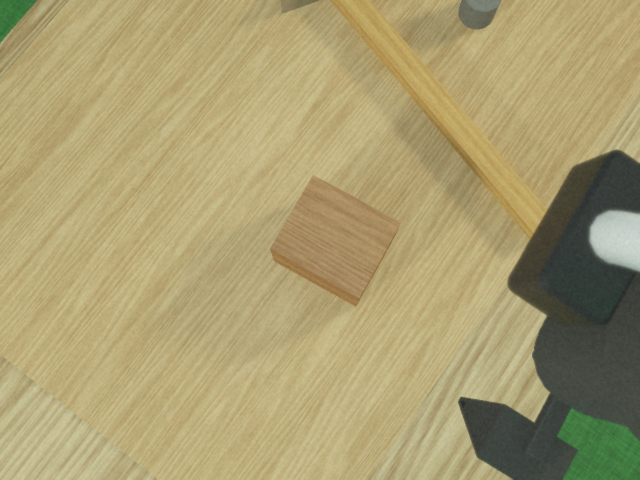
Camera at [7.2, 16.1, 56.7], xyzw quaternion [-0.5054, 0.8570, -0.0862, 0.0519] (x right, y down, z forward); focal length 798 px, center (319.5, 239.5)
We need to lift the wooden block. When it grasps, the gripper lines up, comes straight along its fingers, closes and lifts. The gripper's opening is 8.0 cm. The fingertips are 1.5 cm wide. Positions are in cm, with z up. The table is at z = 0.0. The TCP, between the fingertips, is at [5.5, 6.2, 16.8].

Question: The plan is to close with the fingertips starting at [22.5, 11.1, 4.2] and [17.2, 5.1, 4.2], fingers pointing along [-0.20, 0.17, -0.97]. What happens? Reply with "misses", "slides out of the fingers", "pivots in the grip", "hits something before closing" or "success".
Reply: slides out of the fingers
